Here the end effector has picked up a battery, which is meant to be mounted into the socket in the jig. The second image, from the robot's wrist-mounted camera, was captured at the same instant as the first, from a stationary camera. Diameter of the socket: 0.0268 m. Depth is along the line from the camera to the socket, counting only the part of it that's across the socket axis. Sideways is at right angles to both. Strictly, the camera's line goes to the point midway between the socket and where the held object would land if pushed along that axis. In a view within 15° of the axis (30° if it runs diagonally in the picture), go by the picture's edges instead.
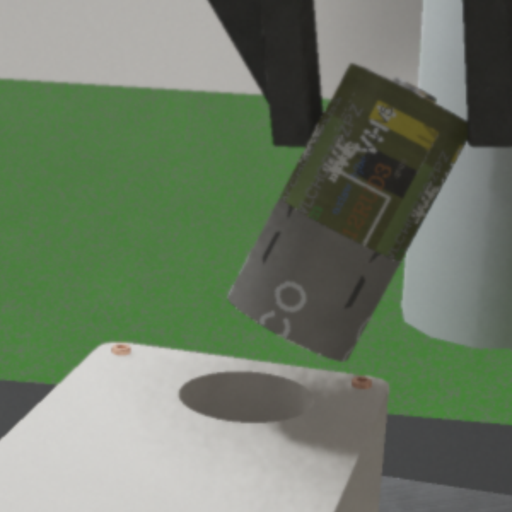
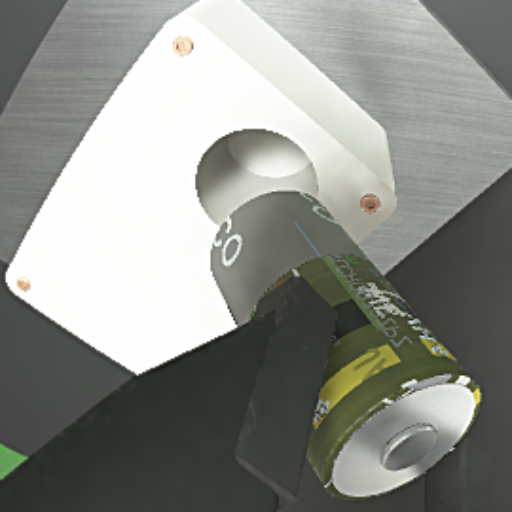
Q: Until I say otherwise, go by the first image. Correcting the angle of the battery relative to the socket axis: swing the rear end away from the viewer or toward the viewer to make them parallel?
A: toward
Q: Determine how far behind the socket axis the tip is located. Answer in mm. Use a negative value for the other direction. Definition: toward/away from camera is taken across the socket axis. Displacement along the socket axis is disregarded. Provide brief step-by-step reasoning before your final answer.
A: The first image: tip at (286, 329), socket at (246, 396)
The second image: tip at (272, 248), socket at (255, 187)
Let g be the gap along the axis, d the offset away from the first image's camera, and s the offset to the right in the first image
s ≈ 7.1 mm
In the first image it looks 13.0 mm out along the axis: 0.93 g + 0.38 d - 0.01 s = 13.0
In the second image it looks 10.5 mm out along the axis: 0.47 g - 0.86 d + 0.18 s = 10.5
Solving: g = 15.1 mm, d = -2.5 mm
So: -2.5
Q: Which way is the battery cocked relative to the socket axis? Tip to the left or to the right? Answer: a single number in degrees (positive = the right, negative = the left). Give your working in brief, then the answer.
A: Tip at (286, 329)
50 mm back along its center line: (412, 93)
If it were straight, that would be at (302, 67)
The difference has a component of 114.7 px to the right
At about 5.51 px/mm, that's 114.7 / 5.51 = 20.8 mm
Its rear end leans asin(20.8 / 50) = 25° that way, so its tip points to the left
So: -25
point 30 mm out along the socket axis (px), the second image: (233, 269)
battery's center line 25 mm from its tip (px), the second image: (327, 331)
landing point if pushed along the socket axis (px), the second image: (280, 210)
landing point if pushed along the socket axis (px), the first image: (282, 402)
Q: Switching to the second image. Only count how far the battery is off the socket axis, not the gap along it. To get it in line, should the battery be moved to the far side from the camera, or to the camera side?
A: To the camera side, 4.1 mm.
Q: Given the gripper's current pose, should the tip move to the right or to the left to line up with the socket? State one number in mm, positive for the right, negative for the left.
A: -6.3
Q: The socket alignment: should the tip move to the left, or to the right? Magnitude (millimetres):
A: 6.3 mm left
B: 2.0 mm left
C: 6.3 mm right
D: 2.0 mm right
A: A
